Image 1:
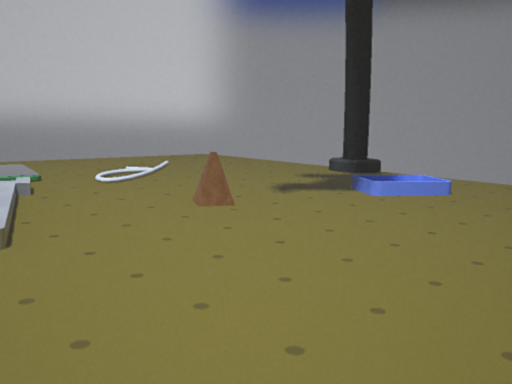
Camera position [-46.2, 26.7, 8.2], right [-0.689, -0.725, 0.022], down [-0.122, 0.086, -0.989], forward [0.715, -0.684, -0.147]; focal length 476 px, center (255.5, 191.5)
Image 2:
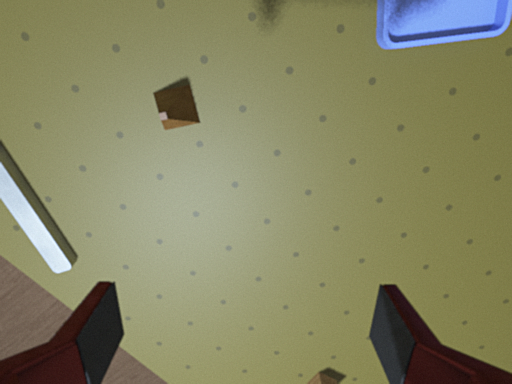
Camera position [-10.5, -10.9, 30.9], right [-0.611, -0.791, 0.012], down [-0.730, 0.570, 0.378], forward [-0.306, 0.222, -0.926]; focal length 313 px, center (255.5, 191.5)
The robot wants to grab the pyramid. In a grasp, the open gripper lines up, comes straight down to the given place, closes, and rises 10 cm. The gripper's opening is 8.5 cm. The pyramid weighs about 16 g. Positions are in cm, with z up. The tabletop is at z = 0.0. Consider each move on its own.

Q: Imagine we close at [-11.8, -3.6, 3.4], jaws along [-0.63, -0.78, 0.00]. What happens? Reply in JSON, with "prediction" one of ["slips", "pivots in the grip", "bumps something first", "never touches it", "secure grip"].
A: {"prediction": "slips"}

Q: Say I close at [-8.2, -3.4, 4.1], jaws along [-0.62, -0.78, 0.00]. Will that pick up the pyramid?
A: Yes.

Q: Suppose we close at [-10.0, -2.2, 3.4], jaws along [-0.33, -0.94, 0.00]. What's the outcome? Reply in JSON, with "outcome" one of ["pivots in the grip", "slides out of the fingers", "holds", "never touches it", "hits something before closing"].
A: {"outcome": "holds"}
